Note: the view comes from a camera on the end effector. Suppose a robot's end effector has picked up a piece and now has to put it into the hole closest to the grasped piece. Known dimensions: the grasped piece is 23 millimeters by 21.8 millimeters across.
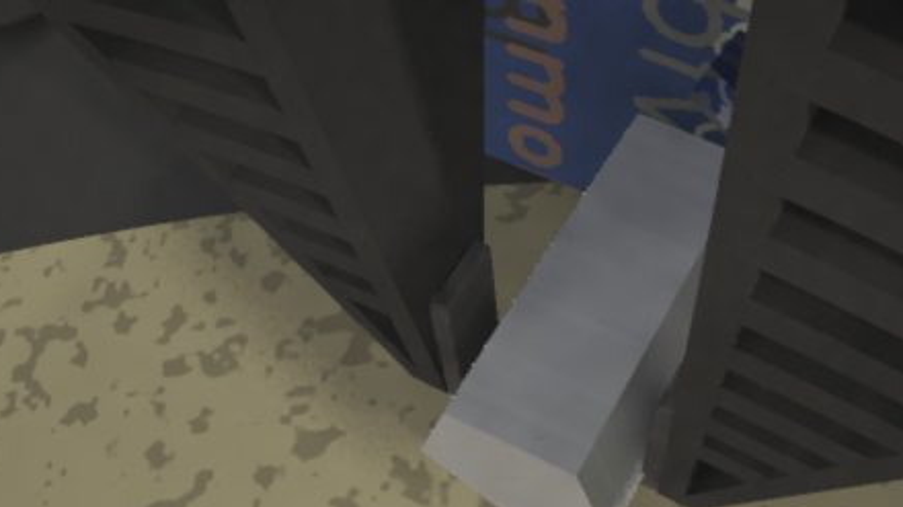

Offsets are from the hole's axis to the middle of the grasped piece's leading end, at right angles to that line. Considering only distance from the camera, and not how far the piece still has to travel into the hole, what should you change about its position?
Move it closer to the camera

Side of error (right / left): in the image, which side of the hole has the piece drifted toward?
Left

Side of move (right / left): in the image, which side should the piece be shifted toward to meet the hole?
Right

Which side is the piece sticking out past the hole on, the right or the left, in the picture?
left
